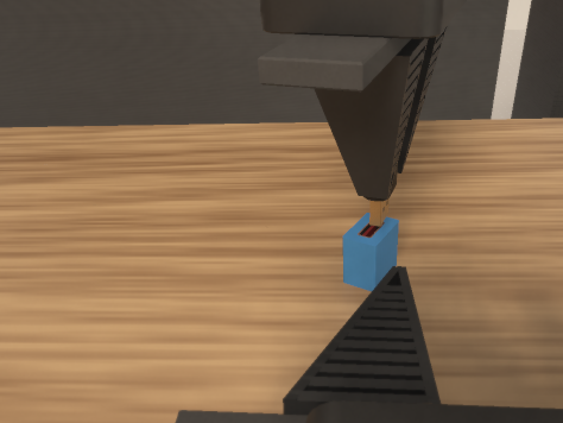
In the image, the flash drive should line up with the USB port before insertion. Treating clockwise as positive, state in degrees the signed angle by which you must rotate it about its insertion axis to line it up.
+11°
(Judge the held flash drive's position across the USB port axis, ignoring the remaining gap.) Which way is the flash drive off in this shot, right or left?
It's off to the right.
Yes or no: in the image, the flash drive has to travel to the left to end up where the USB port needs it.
Yes
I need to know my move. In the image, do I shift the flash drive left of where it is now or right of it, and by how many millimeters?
Left of it, 3 mm
